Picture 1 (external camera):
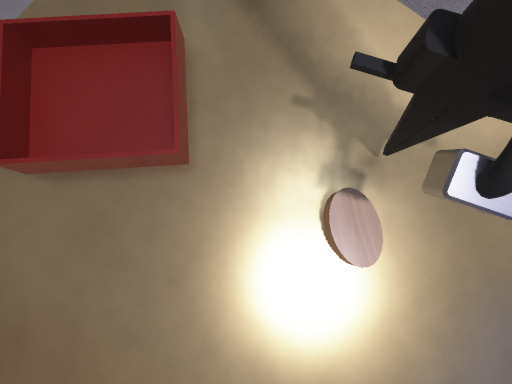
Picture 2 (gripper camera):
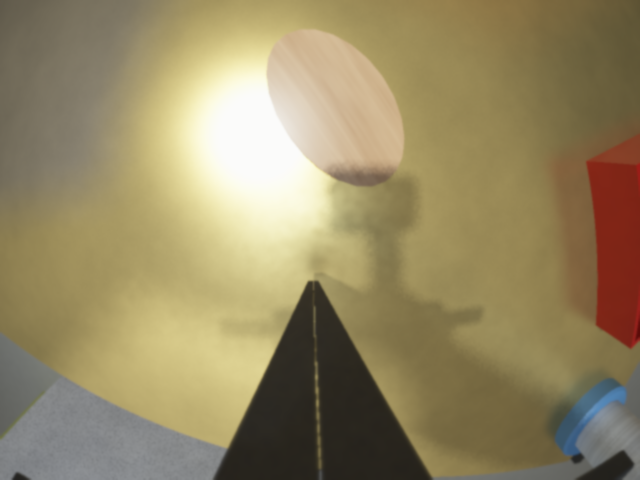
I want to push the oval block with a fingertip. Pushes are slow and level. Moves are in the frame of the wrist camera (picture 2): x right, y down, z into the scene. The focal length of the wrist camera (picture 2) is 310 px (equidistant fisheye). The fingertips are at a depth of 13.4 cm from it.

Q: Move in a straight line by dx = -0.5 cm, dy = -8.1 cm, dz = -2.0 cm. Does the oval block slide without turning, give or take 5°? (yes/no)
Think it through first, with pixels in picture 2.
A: The push goes from (313, 287) to (300, 88).
In picture 2, it goes mostly up.
The center of mass is at (333, 109).
The push's line passes left of the center of mass.
Pushing up, left of the center of mass, turns it clockwise.
Answer: no
